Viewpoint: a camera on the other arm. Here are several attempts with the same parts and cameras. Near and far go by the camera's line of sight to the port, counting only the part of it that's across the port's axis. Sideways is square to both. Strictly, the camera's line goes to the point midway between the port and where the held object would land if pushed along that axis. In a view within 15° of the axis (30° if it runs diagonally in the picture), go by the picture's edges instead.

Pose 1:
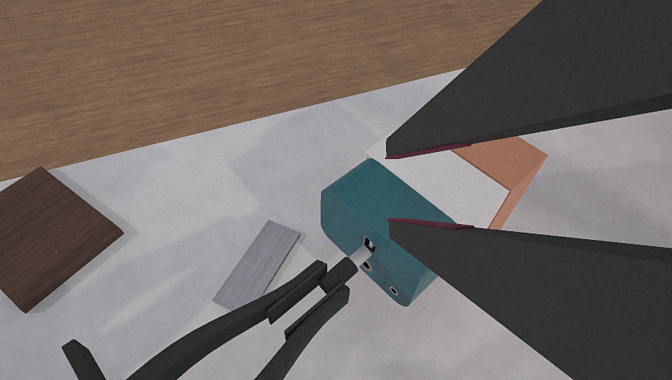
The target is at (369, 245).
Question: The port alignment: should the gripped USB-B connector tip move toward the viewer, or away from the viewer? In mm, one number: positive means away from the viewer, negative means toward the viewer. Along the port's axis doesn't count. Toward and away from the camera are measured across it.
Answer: -4
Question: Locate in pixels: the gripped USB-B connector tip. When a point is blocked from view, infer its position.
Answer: (366, 250)

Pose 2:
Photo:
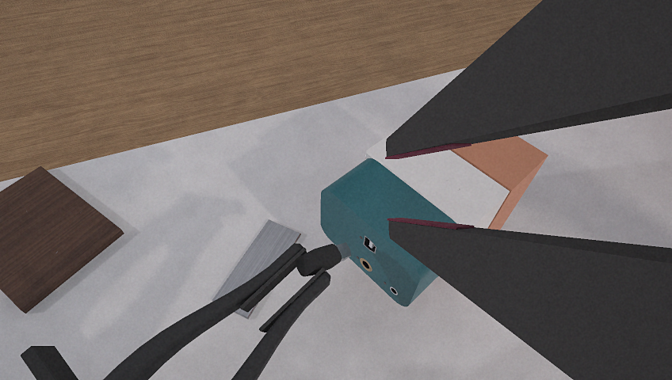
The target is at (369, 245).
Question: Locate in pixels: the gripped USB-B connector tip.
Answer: (344, 251)

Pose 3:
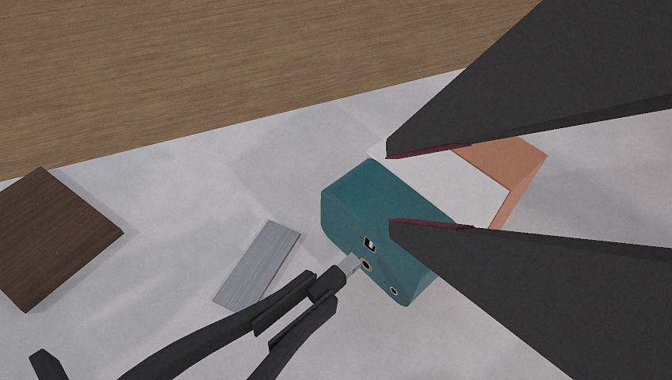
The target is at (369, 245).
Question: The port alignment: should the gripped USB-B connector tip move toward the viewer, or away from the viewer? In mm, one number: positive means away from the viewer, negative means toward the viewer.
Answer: 0
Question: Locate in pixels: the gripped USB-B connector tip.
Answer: (356, 259)

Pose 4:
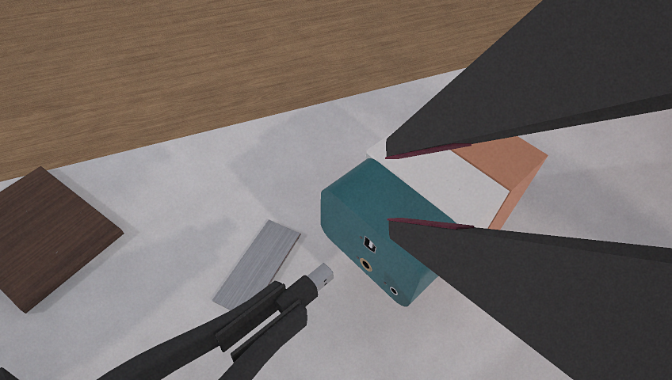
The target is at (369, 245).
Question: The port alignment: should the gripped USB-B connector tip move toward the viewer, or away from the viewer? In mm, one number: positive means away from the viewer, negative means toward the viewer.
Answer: -1
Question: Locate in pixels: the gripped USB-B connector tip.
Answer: (329, 270)

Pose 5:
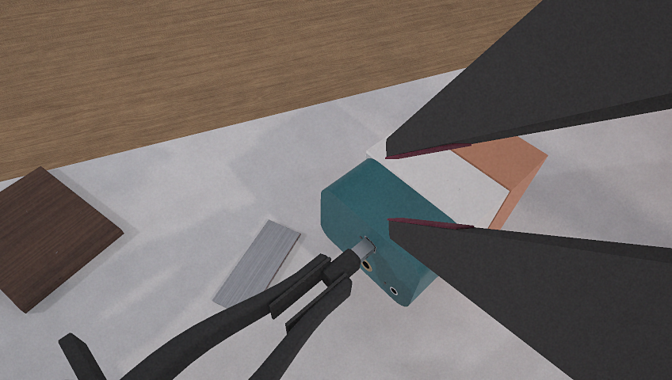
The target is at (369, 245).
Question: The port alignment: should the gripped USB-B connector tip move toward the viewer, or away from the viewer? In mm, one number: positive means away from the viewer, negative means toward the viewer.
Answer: 0
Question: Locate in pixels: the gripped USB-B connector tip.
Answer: (369, 245)

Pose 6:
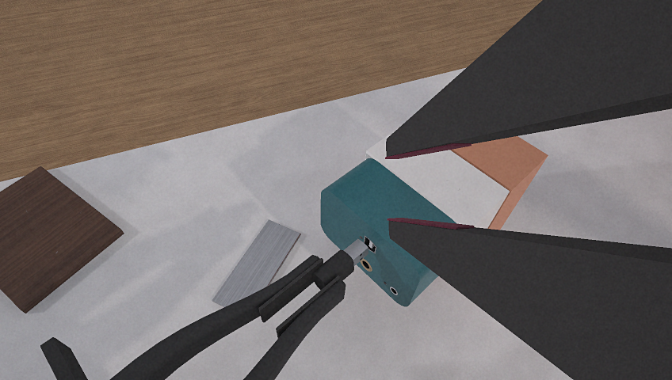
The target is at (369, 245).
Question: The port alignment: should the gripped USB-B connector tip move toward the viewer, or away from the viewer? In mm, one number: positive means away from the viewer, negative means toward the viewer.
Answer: 4
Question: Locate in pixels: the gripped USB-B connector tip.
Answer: (363, 246)

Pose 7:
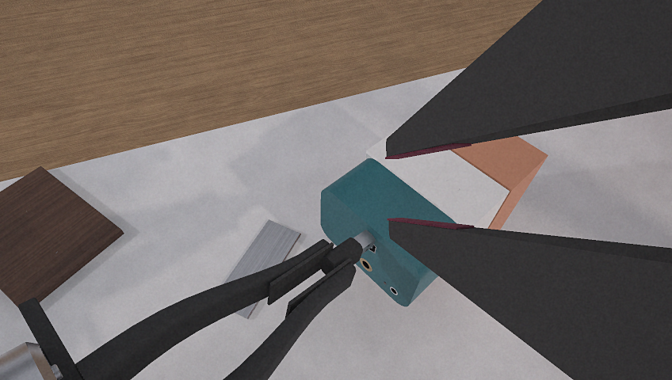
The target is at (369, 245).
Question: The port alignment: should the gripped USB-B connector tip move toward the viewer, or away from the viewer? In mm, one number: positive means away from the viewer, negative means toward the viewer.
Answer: 7
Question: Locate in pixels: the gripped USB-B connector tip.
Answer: (369, 238)

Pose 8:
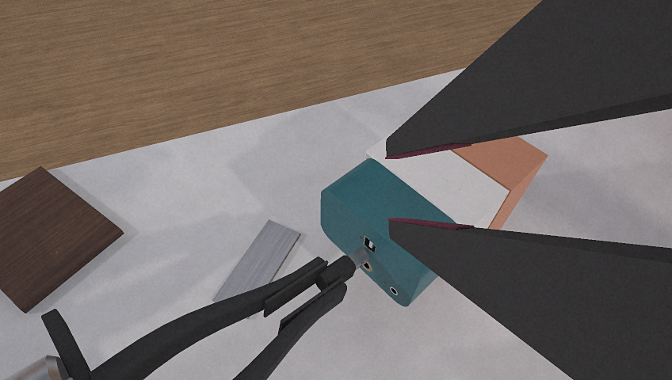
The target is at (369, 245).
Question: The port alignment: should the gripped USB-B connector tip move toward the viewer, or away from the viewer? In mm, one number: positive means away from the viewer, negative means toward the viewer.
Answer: -8
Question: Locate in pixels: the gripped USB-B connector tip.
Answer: (364, 254)
